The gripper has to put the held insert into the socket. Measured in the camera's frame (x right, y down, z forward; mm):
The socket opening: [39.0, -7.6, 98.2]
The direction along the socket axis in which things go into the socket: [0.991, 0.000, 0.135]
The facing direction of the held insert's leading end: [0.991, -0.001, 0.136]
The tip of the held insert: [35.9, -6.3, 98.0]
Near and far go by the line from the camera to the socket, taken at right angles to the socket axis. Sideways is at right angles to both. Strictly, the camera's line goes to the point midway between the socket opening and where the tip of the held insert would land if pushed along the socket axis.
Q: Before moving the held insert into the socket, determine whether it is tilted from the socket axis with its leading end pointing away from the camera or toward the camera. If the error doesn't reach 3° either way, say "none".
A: none
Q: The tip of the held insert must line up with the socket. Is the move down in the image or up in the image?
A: up
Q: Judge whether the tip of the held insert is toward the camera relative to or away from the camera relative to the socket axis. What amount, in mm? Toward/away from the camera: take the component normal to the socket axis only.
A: away, 0.1 mm
